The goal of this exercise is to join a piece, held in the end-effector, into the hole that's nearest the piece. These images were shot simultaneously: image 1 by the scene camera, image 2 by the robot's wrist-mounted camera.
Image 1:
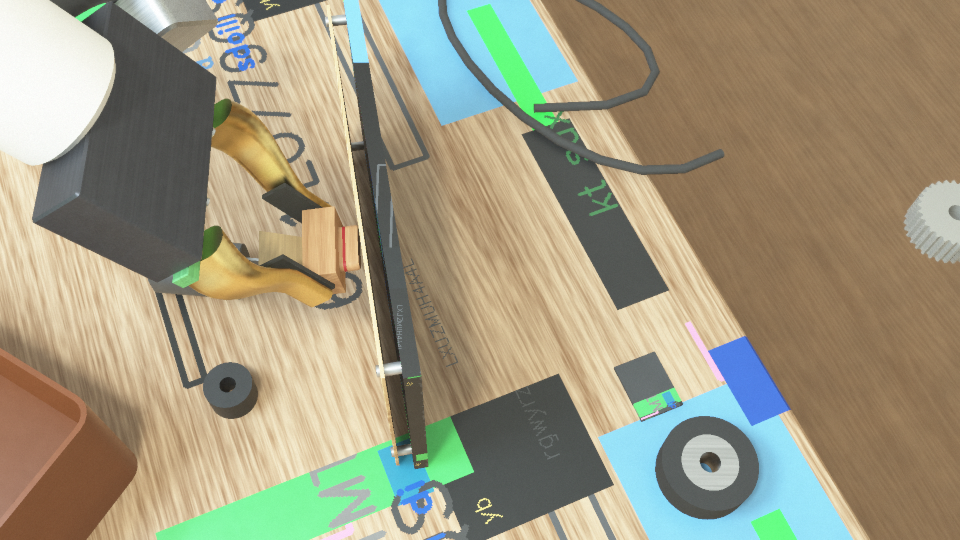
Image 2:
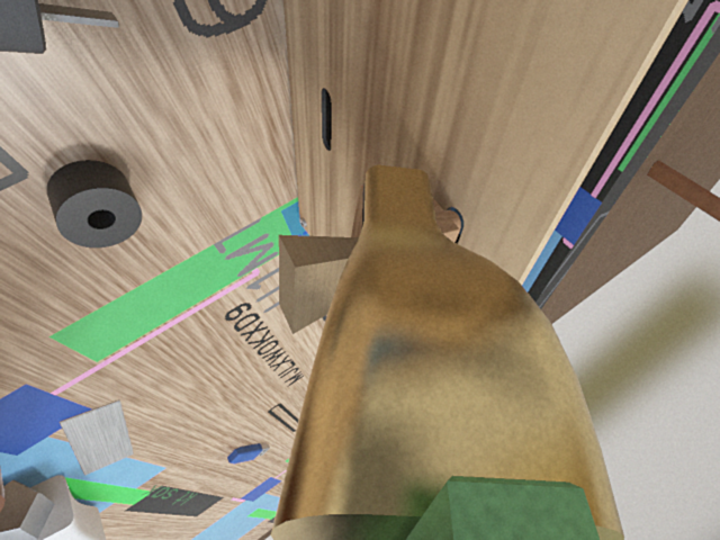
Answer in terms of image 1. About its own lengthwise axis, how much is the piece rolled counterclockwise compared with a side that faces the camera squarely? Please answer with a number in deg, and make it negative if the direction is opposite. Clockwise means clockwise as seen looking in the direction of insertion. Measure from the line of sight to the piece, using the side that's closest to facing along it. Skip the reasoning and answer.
30

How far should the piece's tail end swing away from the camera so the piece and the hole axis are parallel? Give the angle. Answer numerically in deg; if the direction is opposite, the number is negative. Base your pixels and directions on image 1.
-9

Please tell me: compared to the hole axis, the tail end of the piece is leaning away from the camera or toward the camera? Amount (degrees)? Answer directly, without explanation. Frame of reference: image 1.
away, 9°

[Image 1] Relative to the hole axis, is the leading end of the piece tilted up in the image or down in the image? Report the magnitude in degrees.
down, 1°

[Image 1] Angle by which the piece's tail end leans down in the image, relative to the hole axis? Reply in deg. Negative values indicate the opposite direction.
-1
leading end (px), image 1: [359, 247]
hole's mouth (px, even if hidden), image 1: [362, 247]
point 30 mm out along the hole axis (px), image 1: [294, 257]
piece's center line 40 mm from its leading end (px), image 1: [270, 258]
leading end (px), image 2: [444, 243]
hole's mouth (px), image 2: [447, 241]
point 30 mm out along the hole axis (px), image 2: [353, 287]
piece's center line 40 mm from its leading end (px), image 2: [303, 283]
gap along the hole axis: 1.3 mm
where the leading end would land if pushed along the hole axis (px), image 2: [448, 242]
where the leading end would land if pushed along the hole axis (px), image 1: [362, 246]

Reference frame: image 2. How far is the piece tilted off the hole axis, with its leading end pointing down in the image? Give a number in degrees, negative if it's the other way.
9

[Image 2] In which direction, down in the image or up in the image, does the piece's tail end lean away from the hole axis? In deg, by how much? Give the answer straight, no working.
up, 9°
